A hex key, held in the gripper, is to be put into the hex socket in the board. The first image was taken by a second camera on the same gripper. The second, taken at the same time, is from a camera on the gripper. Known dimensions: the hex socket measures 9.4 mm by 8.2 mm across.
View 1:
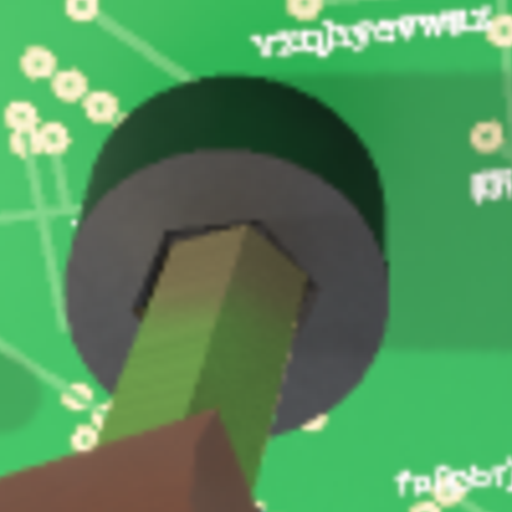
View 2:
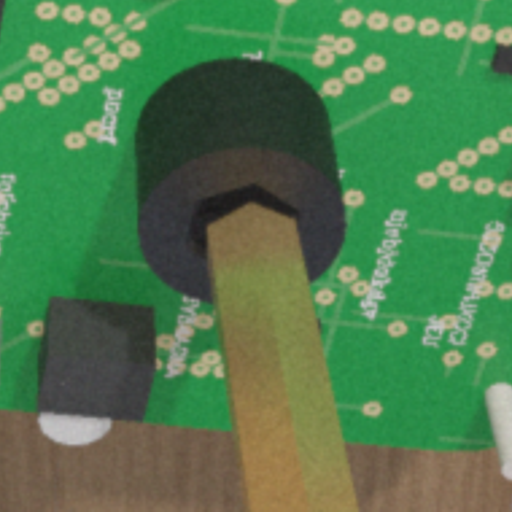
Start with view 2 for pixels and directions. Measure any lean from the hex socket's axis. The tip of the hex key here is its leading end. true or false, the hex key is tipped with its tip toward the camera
false
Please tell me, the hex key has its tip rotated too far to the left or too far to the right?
Too far to the left.
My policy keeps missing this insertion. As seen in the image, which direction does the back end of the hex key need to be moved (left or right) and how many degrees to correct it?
Left, 3 degrees
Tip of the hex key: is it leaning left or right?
Left.
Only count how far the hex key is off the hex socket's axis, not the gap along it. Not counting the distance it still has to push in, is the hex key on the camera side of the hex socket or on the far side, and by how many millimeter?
On the far side, 0.8 mm.
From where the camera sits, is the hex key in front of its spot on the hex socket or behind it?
behind
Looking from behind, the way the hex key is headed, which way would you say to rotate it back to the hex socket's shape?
Clockwise.
